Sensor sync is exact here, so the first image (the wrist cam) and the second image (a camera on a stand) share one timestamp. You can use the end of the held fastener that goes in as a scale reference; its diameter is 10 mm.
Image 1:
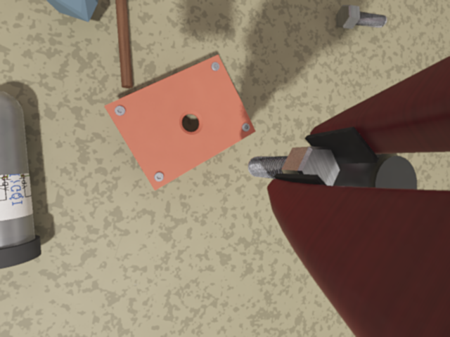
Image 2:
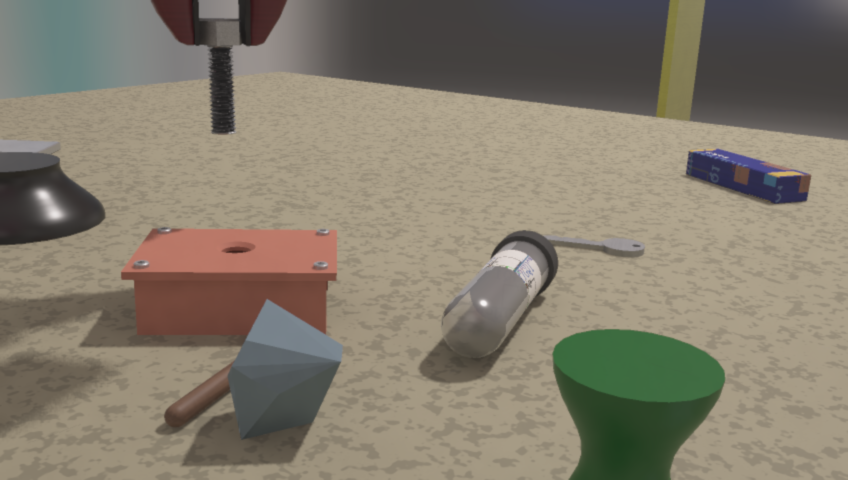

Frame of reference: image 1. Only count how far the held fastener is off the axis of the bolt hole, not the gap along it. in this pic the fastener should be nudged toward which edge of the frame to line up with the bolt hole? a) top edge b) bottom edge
a
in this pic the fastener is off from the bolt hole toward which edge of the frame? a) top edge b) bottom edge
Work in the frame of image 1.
b
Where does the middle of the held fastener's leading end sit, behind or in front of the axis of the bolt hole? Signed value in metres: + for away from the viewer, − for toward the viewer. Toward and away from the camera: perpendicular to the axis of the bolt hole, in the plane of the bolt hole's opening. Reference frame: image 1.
0.016
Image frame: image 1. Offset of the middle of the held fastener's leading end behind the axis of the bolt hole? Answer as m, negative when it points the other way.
0.016
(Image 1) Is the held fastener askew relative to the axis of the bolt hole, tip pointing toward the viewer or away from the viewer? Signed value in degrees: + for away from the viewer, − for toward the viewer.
-2
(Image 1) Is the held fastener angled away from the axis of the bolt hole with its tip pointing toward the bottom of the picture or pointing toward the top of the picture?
up
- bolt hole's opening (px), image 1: (191, 122)
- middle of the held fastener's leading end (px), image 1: (256, 166)
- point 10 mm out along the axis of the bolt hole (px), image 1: (195, 119)
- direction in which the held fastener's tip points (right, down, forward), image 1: [-0.39, -0.04, 0.92]
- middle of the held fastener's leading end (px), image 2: (223, 133)
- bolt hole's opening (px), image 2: (236, 247)
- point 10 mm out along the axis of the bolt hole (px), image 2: (235, 221)
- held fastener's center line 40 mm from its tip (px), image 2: (219, 27)
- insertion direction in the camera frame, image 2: [-0.04, 0.96, 0.29]
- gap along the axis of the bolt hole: 0.036 m
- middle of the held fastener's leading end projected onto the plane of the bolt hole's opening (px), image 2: (226, 222)
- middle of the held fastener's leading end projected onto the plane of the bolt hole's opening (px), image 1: (228, 166)
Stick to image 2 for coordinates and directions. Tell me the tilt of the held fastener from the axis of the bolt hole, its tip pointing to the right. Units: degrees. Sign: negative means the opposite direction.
1
